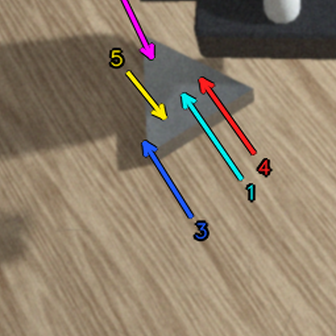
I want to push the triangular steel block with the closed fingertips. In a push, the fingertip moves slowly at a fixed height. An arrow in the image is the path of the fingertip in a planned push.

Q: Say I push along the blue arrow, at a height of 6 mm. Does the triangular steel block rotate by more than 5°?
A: Yes.
